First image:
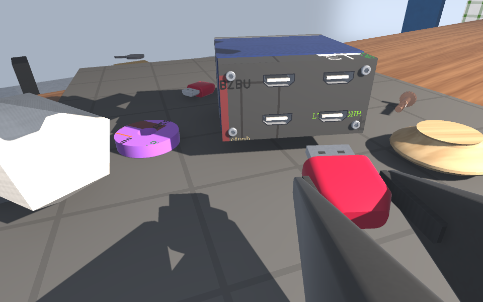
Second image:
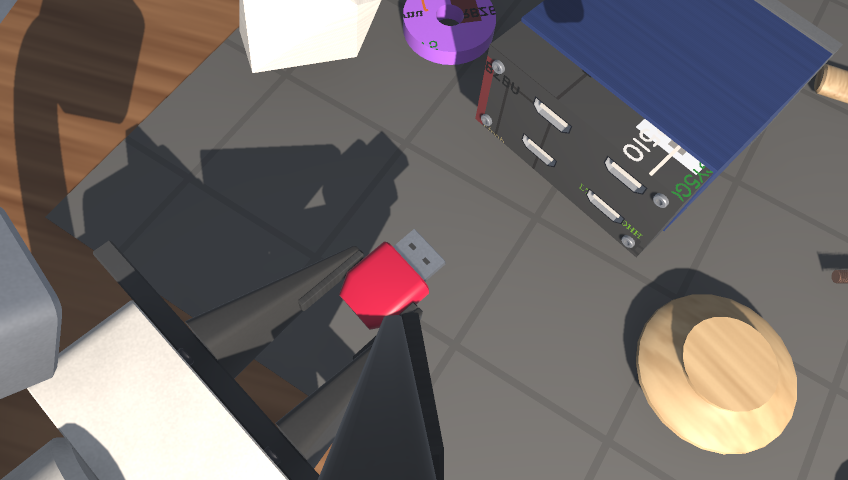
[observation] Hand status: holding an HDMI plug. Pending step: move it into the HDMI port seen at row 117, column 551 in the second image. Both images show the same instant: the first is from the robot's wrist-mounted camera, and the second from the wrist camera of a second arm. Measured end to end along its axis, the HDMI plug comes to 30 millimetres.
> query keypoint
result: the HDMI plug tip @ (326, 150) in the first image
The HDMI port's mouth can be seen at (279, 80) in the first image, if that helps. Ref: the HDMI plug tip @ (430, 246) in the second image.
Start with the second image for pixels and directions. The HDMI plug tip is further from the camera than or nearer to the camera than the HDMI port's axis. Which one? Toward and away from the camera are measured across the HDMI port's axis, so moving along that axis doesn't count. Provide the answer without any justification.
Further
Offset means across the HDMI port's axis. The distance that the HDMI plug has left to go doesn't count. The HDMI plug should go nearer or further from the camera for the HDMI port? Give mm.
Nearer, 6 mm.
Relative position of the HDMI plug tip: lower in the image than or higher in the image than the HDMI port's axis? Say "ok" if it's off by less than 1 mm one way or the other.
Lower
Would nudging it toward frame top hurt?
No
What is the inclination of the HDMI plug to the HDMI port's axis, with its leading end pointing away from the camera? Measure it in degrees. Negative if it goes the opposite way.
-8
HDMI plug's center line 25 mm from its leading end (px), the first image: (353, 206)
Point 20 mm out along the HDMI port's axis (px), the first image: (288, 92)
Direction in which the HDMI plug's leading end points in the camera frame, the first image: [-0.05, -0.59, 0.81]
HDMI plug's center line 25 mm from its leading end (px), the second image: (367, 301)
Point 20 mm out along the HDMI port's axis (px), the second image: (509, 152)
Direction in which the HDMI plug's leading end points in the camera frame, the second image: [0.75, -0.64, 0.18]
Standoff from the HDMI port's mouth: 58 mm
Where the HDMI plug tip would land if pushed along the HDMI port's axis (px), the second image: (555, 138)
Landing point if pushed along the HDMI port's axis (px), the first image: (286, 95)
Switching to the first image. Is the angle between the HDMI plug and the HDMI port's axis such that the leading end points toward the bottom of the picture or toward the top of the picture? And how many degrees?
Up, 8°
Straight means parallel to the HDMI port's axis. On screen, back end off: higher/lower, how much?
Lower, 8°
